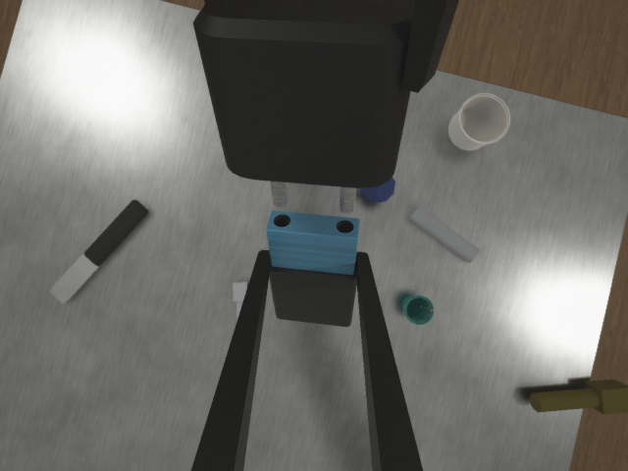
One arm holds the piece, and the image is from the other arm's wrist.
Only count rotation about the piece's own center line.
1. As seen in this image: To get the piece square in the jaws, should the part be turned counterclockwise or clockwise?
Clockwise

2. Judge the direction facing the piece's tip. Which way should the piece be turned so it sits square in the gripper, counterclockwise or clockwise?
Counterclockwise

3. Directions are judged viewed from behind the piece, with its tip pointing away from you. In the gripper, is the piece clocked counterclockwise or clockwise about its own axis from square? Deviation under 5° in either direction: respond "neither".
Counterclockwise
